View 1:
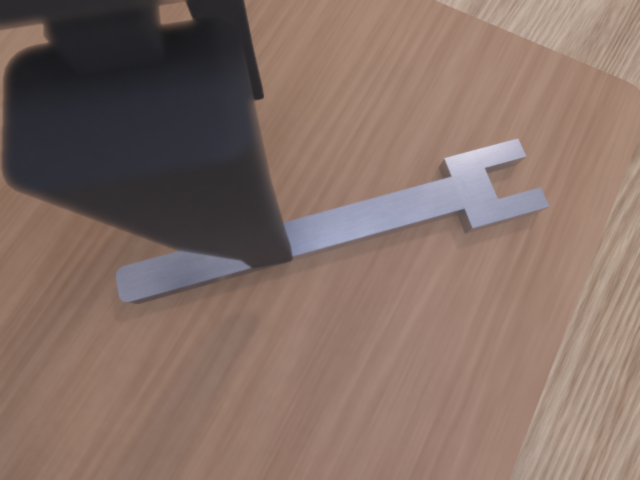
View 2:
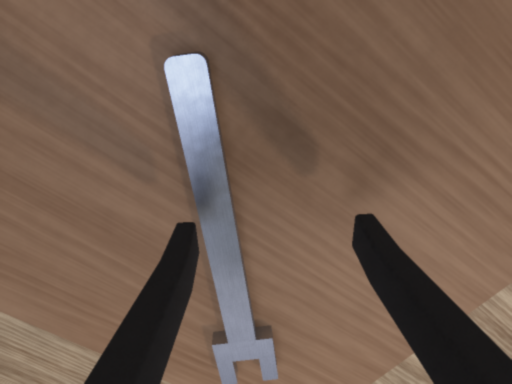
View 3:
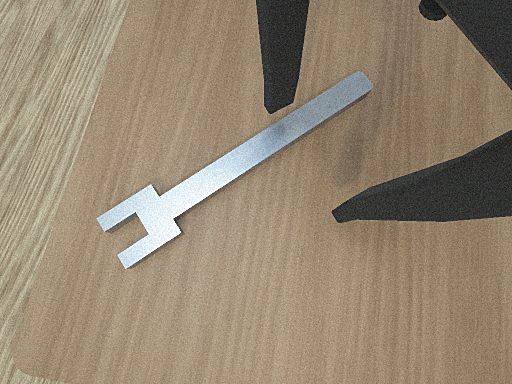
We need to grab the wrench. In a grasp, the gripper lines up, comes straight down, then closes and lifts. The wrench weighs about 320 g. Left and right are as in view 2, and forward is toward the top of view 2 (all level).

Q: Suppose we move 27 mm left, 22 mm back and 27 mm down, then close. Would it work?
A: Yes

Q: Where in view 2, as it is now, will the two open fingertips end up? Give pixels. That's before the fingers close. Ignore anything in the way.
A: (156, 245) and (284, 239)

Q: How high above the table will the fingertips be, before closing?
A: 5 mm

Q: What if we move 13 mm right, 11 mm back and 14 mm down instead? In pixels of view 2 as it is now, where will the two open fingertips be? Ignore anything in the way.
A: (229, 239) and (368, 232)
